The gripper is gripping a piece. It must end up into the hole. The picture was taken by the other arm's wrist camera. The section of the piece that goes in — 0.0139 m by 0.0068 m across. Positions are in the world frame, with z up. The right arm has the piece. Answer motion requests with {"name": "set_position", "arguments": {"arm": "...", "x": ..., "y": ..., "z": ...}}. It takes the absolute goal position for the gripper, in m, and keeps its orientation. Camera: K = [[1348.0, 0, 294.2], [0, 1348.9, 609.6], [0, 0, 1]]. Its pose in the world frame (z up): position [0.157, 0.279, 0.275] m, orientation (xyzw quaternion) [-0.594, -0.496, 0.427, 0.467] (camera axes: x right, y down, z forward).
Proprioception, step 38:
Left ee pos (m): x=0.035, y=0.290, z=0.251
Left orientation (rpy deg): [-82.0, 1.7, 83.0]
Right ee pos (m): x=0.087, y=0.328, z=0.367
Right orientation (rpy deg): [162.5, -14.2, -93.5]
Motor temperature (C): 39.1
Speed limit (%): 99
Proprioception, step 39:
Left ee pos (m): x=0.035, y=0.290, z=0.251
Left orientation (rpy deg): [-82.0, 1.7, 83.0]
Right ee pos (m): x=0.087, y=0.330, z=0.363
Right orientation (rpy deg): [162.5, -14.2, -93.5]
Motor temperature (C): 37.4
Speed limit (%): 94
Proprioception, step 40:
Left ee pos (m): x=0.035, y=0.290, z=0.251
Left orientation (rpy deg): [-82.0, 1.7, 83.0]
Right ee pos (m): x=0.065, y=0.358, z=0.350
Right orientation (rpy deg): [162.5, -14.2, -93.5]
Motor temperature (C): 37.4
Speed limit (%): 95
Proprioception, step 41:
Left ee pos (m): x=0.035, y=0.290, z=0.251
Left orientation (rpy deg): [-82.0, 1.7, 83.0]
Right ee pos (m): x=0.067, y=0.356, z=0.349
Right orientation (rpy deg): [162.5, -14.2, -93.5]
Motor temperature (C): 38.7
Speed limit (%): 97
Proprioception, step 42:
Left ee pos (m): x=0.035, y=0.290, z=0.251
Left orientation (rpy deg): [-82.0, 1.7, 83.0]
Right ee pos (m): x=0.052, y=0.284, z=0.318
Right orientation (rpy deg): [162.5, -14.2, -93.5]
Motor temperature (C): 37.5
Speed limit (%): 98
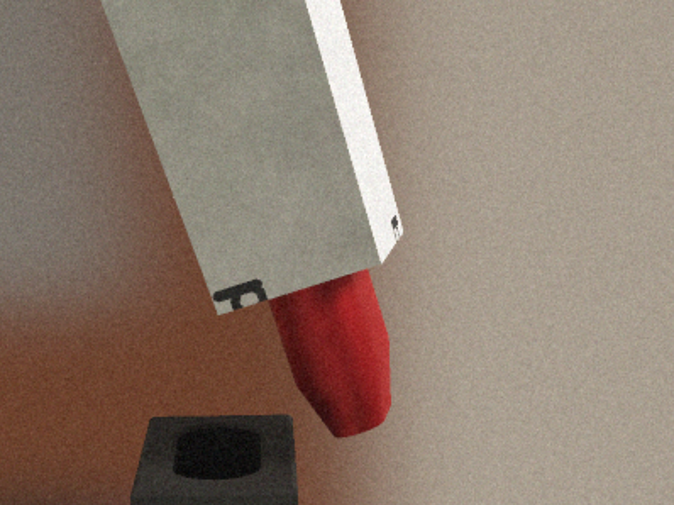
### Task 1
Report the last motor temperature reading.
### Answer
37.5 C
